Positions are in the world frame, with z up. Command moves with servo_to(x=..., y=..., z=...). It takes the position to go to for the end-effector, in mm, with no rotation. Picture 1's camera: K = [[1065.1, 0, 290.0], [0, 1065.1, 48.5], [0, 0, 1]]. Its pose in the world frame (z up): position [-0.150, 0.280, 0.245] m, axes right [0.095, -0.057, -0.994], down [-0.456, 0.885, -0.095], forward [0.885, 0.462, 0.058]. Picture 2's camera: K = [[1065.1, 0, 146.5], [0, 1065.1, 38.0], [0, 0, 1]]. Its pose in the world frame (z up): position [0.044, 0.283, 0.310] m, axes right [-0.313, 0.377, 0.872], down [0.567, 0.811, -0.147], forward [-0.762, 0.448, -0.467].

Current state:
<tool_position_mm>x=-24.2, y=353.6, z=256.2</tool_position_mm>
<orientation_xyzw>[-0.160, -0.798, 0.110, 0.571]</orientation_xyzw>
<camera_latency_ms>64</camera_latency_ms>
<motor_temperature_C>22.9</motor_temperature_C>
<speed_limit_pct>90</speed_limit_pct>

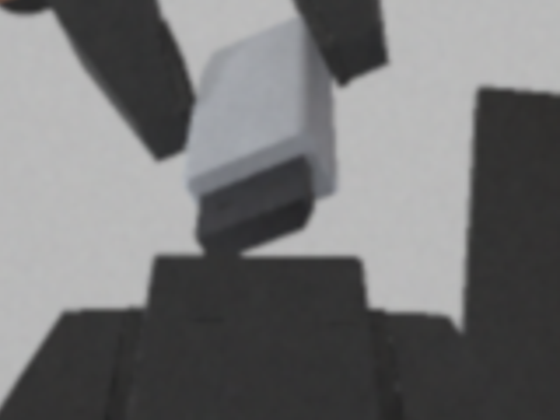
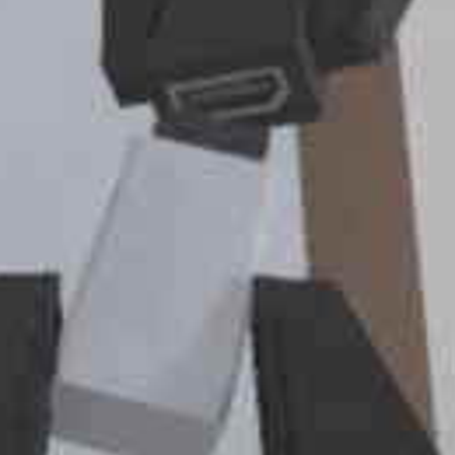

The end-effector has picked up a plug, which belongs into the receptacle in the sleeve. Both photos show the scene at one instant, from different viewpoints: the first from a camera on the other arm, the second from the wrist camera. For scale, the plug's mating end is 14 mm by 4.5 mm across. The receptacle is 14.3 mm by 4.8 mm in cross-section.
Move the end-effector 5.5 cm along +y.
servo_to(x=-24.2, y=408.6, z=256.2)
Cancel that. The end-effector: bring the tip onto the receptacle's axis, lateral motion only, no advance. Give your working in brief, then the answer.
Now at x=-24.2, y=353.6, z=256.2
Move by x=0.0, y=1.8, z=-0.3
x: -24.2 + 0.0 = -24.2
y: 353.6 + 1.8 = 355.4
z: 256.2 - 0.3 = 255.9
Final answer: servo_to(x=-24.2, y=355.4, z=255.9)
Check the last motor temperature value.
22.9 C
